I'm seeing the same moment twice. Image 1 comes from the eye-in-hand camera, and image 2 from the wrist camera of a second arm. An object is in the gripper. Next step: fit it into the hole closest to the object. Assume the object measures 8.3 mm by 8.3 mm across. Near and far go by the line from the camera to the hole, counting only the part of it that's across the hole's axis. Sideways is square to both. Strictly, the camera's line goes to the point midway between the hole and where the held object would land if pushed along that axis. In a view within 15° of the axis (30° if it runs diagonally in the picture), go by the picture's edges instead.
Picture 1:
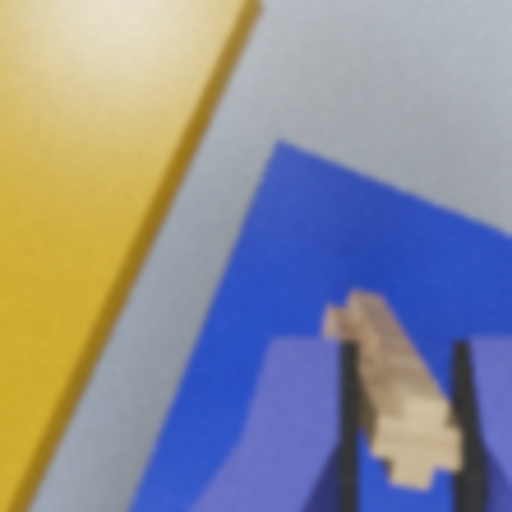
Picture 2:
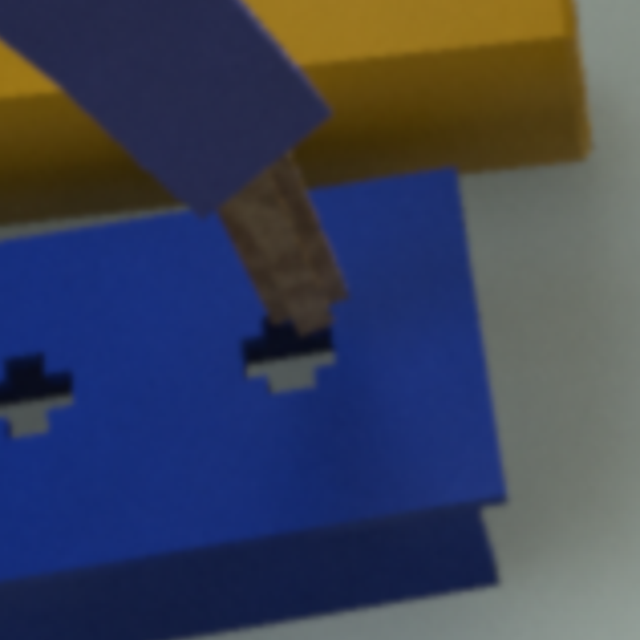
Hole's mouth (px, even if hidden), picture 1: (367, 354)
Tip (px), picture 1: (358, 326)
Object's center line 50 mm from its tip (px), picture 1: (417, 440)
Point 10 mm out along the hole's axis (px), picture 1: (378, 370)
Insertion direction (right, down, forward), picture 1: [-0.11, -0.17, 0.98]
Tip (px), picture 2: (306, 297)
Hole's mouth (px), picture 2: (287, 351)
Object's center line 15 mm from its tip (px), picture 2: (264, 206)
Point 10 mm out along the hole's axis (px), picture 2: (263, 294)
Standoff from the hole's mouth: 4.3 mm
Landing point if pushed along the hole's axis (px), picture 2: (315, 321)
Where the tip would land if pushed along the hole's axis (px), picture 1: (354, 320)

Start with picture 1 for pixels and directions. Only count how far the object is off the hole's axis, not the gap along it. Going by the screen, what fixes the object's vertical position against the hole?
Bring it lower

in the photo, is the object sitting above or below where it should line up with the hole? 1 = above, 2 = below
1

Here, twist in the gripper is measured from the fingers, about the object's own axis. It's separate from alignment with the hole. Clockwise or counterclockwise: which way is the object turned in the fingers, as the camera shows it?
clockwise

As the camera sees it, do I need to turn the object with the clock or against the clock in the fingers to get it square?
against

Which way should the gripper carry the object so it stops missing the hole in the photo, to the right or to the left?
It should carry it to the right.

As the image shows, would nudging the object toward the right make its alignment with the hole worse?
No

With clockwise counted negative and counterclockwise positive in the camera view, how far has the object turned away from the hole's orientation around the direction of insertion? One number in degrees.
+10°

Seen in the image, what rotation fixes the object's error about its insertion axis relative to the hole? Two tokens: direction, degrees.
clockwise 10

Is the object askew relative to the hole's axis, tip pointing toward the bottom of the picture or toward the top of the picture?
Up

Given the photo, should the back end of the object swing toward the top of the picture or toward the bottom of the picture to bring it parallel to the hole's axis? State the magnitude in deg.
Up, 2°
